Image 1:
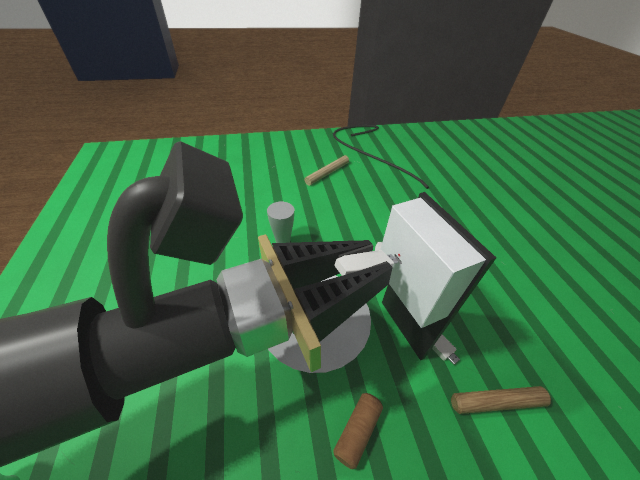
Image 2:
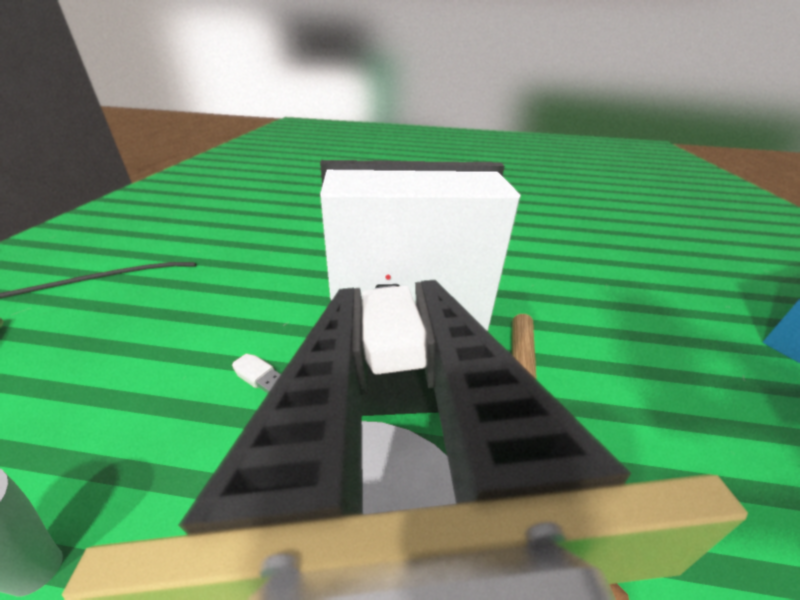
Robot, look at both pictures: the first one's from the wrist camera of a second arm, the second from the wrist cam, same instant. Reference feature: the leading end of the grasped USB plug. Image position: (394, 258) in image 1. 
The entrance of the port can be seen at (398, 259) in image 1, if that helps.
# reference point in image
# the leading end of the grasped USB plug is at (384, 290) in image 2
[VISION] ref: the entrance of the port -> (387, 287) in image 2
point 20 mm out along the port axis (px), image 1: (372, 268)
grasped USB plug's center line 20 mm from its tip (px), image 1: (370, 262)
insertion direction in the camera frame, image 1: [0.91, -0.27, 0.31]
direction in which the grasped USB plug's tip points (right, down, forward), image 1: [0.87, -0.10, 0.49]
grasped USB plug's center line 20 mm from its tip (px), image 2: (389, 315)
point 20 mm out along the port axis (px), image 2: (391, 325)
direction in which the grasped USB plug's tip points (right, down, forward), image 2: [-0.11, -0.37, 0.92]
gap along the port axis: 2.6 mm
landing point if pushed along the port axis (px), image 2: (384, 286)
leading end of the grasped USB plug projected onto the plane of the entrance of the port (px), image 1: (397, 257)
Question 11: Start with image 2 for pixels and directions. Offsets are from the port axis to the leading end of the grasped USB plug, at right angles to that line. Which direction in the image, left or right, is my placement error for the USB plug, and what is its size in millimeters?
Left, 1.1 mm
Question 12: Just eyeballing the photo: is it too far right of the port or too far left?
It's too far left.
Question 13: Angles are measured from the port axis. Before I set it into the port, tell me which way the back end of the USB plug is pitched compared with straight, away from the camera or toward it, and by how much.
Toward the camera by 14°
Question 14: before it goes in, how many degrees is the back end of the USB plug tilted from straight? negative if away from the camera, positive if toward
+14°
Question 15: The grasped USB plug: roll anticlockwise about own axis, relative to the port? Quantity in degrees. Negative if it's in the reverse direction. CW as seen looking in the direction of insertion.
6
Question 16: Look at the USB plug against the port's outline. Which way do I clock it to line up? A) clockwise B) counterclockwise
A
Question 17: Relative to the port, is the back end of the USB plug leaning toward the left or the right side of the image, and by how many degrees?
Toward the right side, 2 degrees
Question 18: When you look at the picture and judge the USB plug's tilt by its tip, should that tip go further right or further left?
The tip should go further right.
